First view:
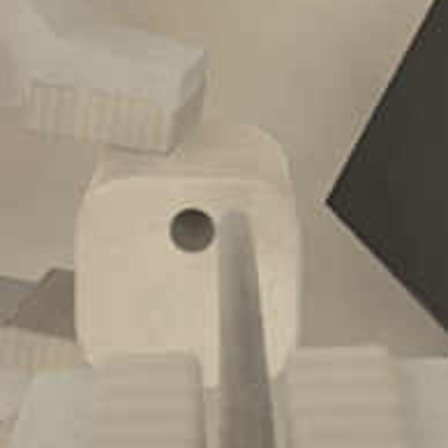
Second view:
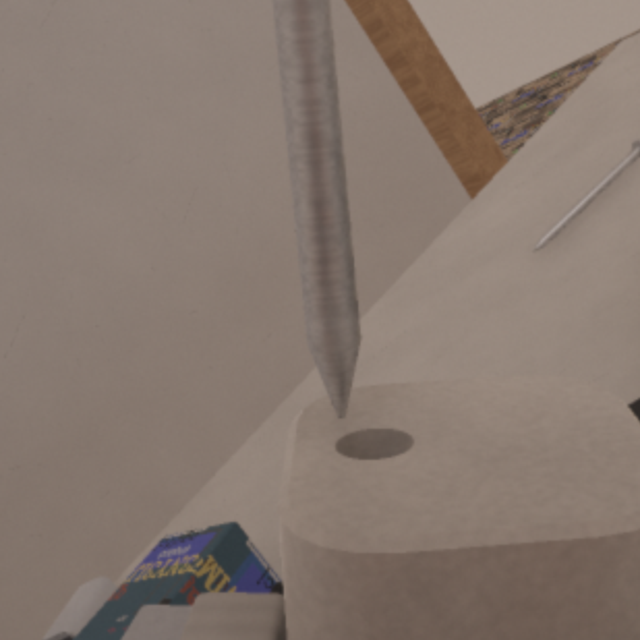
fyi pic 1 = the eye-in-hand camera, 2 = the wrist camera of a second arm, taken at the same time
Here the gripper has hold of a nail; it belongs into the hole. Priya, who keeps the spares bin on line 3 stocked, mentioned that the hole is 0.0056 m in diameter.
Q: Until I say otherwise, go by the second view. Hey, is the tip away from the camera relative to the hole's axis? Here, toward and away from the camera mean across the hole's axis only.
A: Yes

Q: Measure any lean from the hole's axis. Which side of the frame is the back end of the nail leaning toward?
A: Left

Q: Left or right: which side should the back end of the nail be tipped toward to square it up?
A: Right
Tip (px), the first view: (234, 212)
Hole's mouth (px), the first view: (192, 230)
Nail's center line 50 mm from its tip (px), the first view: (244, 400)
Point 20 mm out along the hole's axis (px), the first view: (186, 296)
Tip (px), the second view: (341, 417)
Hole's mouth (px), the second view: (374, 443)
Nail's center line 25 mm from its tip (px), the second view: (309, 84)
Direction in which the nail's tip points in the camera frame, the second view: [0.07, 0.98, 0.20]
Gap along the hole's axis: 0.2 mm
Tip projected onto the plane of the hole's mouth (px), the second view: (341, 419)
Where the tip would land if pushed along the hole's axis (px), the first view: (234, 212)
